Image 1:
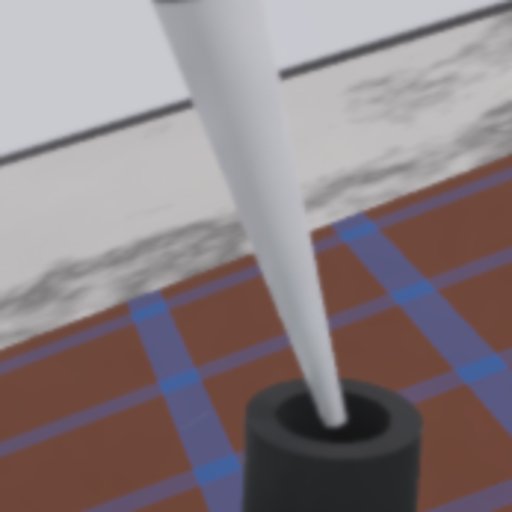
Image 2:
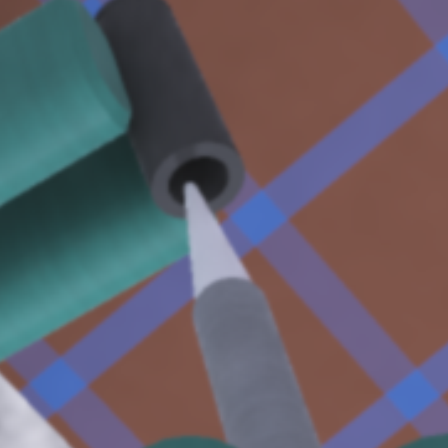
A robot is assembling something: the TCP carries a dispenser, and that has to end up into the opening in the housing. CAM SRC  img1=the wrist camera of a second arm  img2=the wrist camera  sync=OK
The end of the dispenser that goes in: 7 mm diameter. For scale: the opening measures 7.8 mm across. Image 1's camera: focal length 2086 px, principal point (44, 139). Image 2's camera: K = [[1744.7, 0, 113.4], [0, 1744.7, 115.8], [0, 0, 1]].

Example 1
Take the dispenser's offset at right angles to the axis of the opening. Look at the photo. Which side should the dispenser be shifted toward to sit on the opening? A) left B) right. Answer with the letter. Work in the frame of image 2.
B
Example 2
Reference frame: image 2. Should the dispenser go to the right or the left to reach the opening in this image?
The right
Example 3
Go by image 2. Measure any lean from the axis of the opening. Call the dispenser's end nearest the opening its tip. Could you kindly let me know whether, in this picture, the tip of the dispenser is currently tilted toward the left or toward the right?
The tip is tilted toward the right.
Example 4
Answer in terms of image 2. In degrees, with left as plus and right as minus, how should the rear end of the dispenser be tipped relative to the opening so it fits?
-2°
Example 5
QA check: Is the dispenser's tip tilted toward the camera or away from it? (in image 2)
The tip is tilted 17° away from the camera.
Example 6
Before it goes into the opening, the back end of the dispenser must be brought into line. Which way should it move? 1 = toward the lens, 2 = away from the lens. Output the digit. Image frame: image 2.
2
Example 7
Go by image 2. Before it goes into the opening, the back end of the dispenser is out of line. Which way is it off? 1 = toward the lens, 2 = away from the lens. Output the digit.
1
